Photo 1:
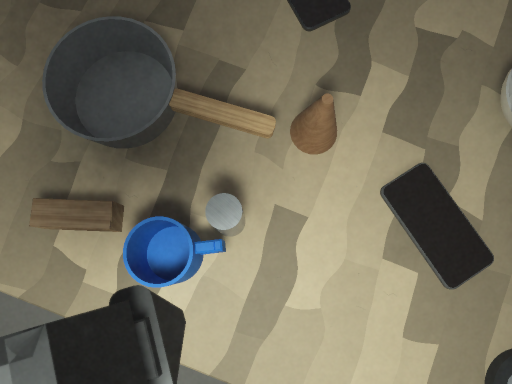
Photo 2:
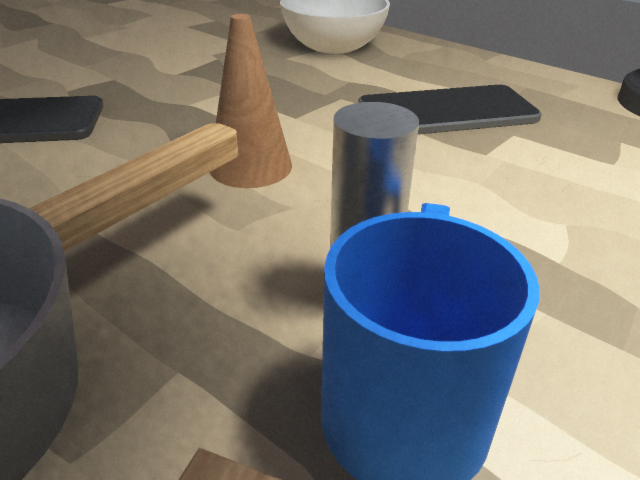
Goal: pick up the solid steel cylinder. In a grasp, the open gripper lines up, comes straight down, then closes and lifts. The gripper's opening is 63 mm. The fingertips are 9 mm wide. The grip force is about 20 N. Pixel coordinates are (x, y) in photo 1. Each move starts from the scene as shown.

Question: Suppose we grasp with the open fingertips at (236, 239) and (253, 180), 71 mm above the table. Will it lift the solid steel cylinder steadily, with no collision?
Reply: No

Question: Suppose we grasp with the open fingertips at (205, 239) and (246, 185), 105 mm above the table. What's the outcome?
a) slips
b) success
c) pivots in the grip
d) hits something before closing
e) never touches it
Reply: e

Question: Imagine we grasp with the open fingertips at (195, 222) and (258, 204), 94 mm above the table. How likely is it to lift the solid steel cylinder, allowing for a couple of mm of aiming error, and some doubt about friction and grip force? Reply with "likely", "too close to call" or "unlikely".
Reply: likely

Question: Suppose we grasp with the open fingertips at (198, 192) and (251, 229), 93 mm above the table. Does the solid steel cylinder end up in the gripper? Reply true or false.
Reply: true

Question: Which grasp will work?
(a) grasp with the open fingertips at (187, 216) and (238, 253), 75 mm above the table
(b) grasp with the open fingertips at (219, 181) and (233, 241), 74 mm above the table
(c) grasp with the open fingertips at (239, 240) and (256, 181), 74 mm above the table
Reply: (b)

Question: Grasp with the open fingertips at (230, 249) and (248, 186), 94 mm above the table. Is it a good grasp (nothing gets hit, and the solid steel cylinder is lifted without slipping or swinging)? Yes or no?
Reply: No

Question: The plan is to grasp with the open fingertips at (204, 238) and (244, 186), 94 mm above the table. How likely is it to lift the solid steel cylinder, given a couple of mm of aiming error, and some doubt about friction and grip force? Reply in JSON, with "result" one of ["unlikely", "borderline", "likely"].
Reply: {"result": "likely"}

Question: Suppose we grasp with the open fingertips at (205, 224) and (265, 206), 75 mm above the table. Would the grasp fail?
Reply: No

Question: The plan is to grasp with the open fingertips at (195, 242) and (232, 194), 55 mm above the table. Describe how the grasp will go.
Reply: A finger hits the mug on the way in.

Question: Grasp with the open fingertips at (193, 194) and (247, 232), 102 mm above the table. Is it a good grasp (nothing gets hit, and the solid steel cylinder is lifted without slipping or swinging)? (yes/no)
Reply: no

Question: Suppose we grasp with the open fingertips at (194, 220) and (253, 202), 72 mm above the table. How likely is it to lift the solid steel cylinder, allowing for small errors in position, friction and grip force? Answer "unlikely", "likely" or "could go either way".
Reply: likely
